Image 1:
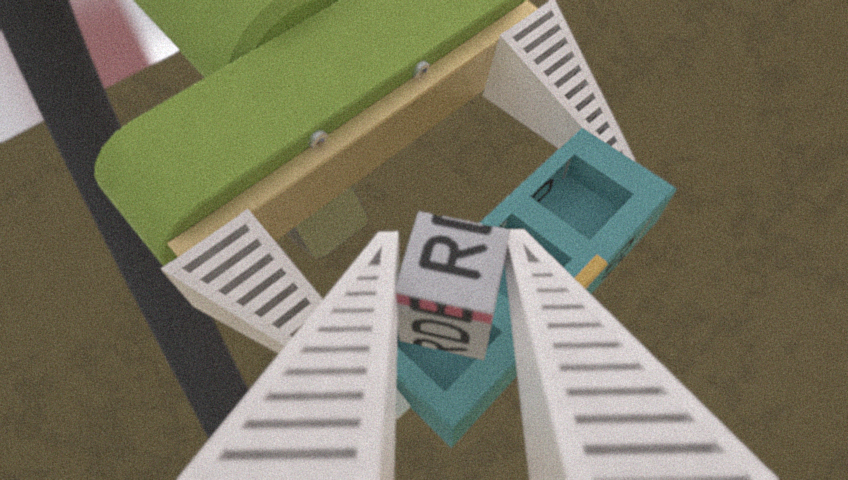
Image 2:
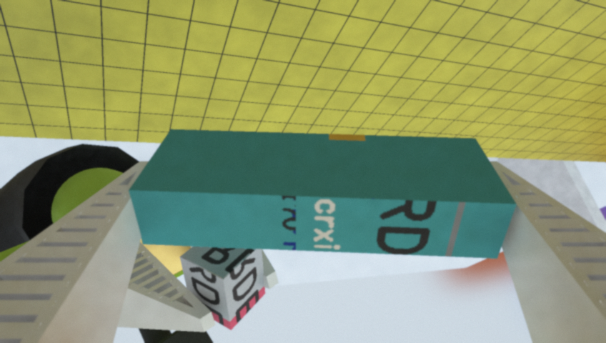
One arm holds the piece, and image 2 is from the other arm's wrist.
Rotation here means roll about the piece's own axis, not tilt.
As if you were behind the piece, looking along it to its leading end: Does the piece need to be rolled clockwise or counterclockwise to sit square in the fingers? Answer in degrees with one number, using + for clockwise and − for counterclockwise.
-14.8
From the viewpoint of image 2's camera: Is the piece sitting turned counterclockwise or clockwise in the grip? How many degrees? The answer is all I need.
Counterclockwise, 14.8 degrees
